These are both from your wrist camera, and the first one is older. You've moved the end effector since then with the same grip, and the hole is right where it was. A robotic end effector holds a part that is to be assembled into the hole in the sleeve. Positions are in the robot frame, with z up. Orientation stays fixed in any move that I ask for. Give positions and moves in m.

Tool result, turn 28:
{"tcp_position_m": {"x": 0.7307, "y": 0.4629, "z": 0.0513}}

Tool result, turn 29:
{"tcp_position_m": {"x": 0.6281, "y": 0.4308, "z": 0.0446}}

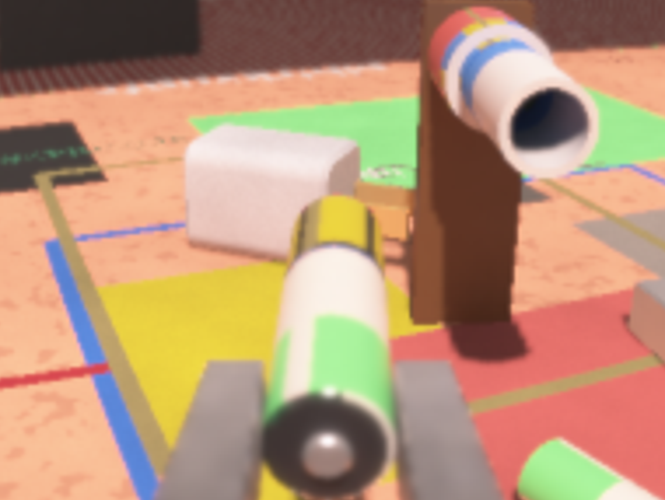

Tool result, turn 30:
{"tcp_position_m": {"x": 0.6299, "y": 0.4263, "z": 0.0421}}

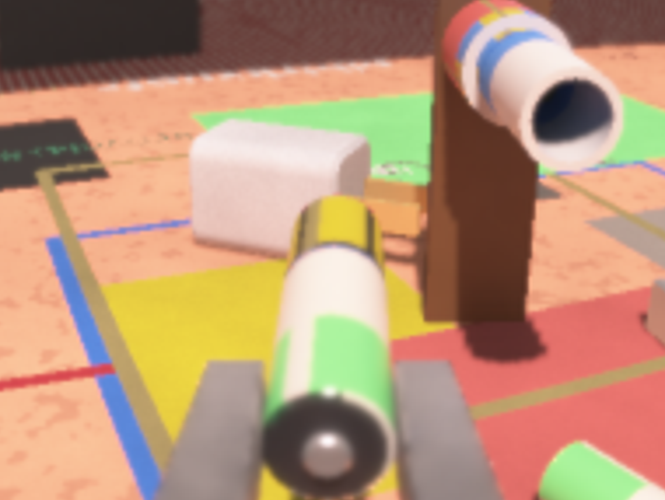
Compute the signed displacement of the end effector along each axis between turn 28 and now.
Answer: {"x": -0.1008, "y": -0.0366, "z": -0.0092}
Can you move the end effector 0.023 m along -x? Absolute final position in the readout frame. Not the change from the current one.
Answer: {"x": 0.6069, "y": 0.4263, "z": 0.0421}
